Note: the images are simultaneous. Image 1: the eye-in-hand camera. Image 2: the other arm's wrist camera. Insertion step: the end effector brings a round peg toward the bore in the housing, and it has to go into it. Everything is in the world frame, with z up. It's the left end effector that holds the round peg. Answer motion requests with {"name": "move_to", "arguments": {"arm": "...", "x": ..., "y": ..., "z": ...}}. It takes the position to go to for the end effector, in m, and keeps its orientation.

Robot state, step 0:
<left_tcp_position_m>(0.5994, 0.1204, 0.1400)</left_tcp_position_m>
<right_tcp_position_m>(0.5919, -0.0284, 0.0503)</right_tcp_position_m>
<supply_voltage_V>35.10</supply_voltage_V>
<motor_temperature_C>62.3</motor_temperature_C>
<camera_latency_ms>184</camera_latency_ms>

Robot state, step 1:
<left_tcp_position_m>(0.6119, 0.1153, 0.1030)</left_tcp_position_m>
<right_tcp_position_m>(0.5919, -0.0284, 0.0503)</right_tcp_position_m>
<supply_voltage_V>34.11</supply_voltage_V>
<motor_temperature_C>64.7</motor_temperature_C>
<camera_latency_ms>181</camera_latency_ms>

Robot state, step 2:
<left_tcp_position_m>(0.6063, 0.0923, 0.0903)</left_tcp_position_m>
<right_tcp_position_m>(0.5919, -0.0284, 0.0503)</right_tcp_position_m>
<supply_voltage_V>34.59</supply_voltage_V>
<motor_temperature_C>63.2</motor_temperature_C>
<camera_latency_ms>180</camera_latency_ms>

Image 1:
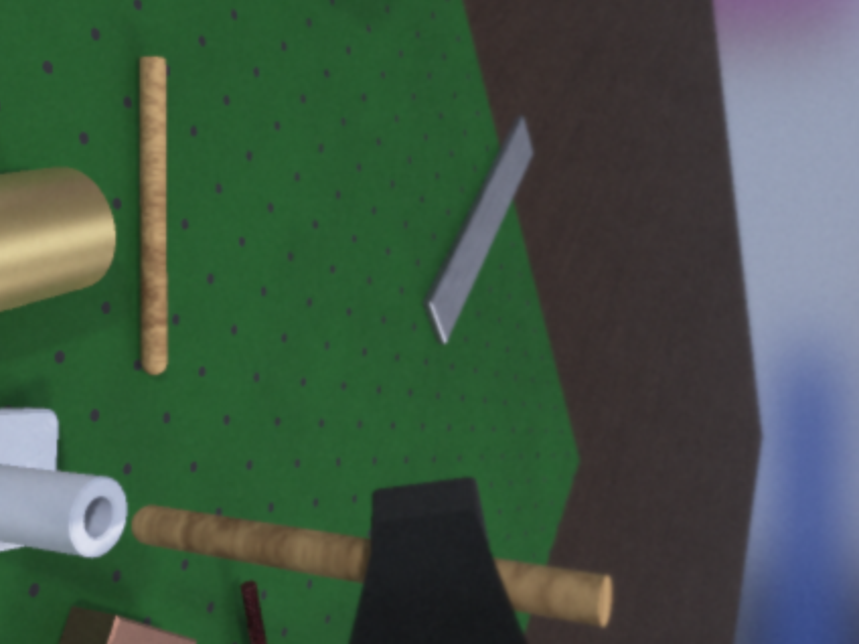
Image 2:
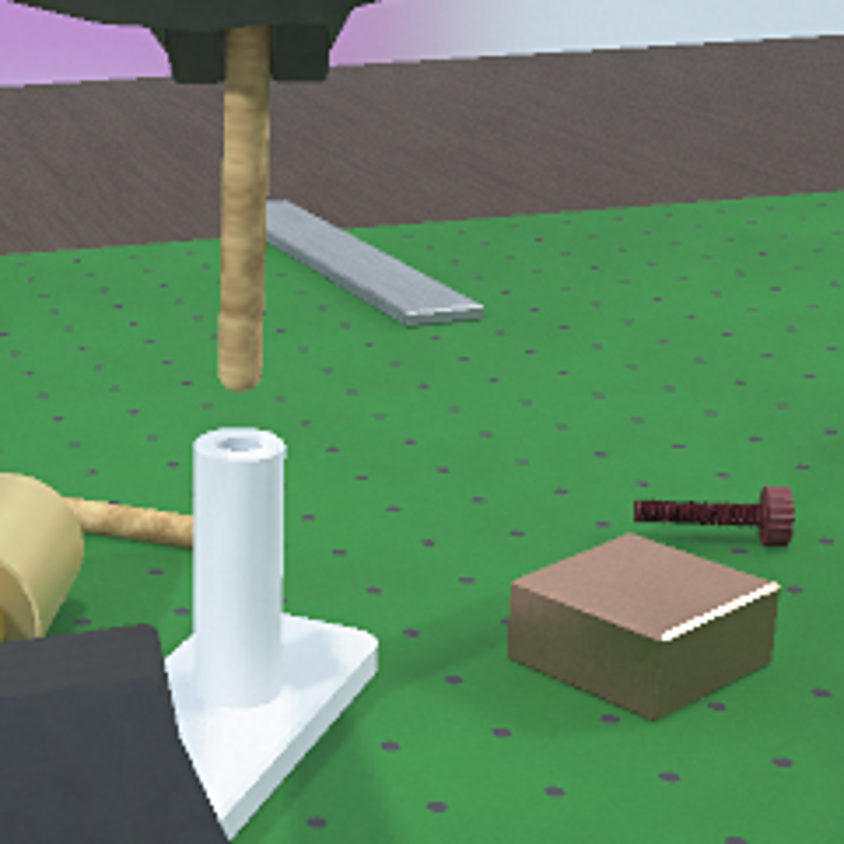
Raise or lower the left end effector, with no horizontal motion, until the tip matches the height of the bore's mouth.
{"name": "move_to", "arguments": {"arm": "left", "x": 0.6063, "y": 0.0923, "z": 0.0835}}
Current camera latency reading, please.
180 ms
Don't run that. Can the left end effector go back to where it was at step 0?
{"name": "move_to", "arguments": {"arm": "left", "x": 0.5994, "y": 0.1204, "z": 0.1400}}
